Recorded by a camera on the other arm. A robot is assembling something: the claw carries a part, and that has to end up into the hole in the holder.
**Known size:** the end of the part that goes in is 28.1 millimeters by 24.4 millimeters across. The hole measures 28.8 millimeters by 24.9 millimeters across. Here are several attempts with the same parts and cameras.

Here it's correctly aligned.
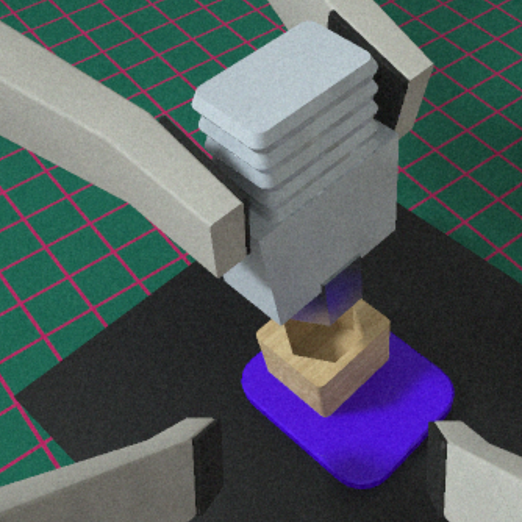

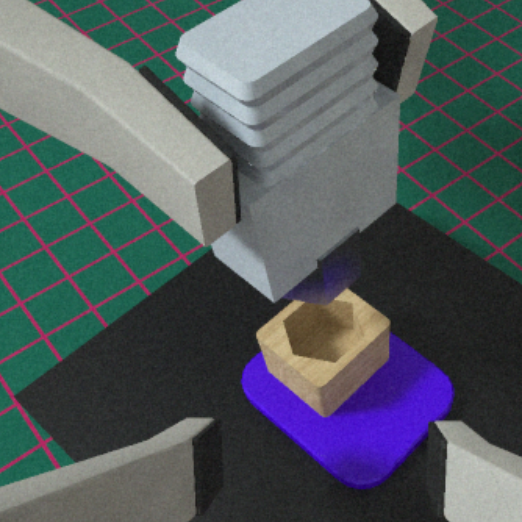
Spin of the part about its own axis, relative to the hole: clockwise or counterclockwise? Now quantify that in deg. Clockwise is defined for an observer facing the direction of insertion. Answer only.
0°

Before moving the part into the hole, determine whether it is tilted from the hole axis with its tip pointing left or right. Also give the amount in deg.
0°

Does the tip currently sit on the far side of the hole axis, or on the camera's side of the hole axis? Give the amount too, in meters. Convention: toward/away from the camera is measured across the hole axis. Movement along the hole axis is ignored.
0.0001 m to the far side

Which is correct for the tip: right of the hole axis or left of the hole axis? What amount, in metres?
0.0002 m left

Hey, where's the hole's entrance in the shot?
(323, 328)

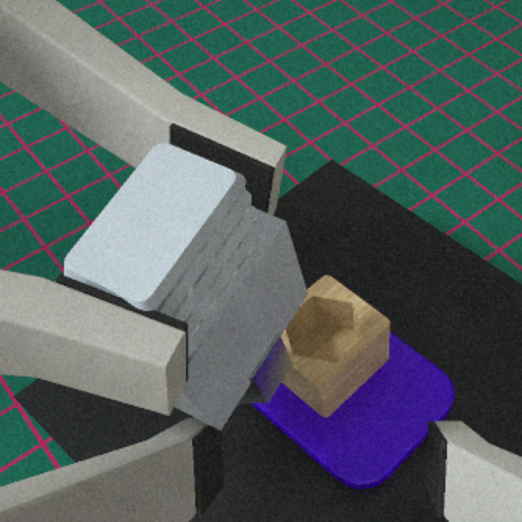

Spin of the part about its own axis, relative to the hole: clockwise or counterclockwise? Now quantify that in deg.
14° counterclockwise

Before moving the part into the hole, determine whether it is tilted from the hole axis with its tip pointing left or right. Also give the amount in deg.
4° right

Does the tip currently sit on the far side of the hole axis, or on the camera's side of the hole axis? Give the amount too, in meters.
0.0161 m to the camera's side

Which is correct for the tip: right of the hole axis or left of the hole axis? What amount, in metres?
0.0266 m left

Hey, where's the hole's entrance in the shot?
(323, 328)

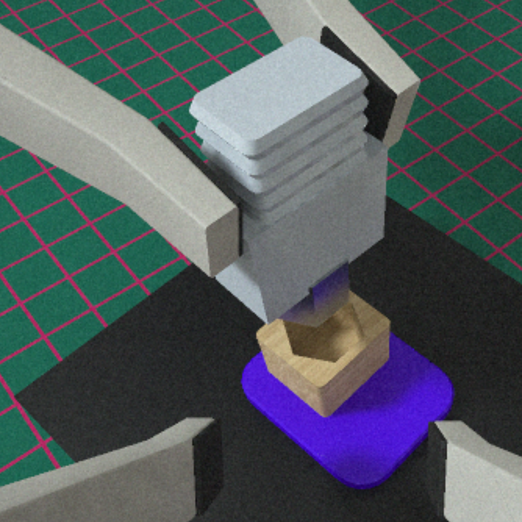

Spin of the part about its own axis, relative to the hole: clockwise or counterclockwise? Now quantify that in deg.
2° clockwise

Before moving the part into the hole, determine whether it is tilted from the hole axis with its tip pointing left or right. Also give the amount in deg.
2° left

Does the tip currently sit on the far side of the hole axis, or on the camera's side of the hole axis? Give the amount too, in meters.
0.0037 m to the far side

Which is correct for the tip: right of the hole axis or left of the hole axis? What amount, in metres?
0.0035 m left

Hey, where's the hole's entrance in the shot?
(323, 328)

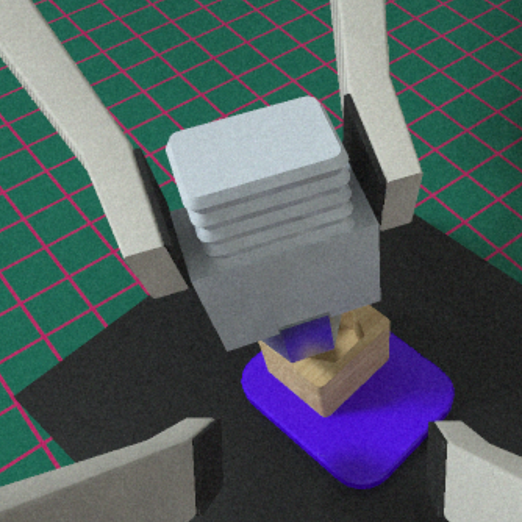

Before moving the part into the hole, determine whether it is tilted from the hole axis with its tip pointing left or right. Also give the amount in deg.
1° right

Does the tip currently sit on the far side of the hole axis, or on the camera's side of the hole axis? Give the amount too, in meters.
0.0056 m to the camera's side

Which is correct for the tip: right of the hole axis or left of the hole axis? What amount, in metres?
0.0070 m left

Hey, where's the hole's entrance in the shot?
(323, 328)

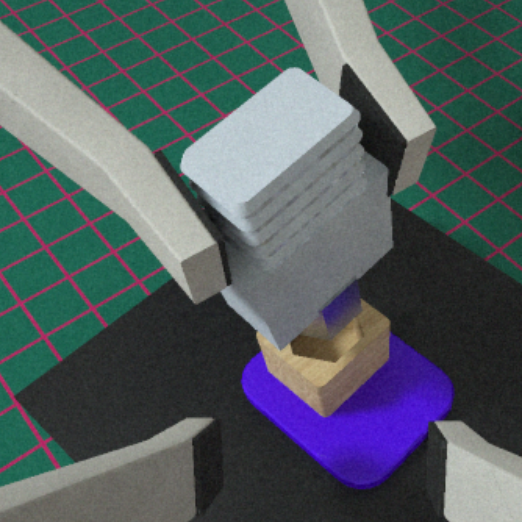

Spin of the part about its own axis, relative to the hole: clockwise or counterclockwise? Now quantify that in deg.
2° clockwise

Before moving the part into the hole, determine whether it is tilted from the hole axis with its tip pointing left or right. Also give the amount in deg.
4° right

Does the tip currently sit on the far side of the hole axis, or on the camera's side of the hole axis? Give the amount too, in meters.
0.0001 m to the camera's side

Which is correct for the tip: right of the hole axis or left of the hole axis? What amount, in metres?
0.0001 m right

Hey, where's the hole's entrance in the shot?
(323, 328)

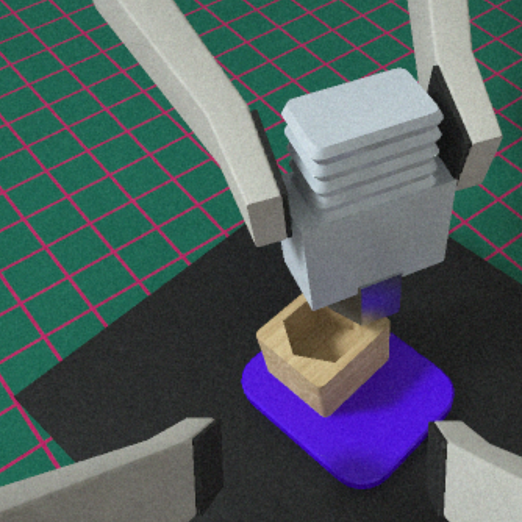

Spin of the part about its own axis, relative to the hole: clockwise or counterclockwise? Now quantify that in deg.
21° clockwise

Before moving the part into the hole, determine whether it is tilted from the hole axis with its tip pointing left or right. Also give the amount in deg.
1° left

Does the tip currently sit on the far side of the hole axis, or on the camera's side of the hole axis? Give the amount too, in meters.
0.0107 m to the far side

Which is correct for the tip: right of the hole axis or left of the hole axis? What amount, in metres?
0.0151 m right

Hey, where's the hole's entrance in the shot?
(323, 328)

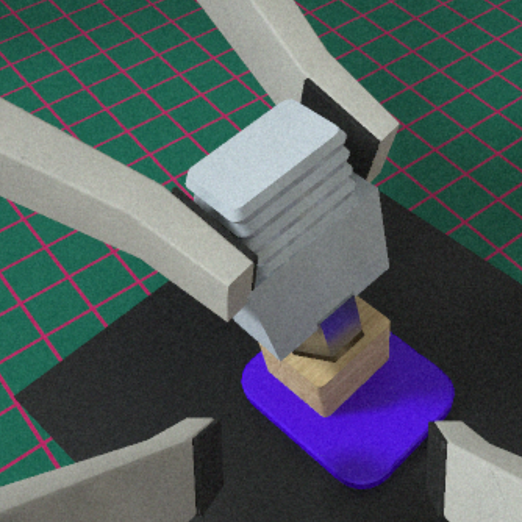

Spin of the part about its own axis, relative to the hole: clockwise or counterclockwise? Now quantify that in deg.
3° clockwise

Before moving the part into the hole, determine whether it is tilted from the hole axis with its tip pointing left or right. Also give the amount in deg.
6° right

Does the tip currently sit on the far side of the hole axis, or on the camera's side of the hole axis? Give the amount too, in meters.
0.0001 m to the far side

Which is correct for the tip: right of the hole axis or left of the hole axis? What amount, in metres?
0.0001 m right

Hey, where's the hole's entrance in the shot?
(323, 328)
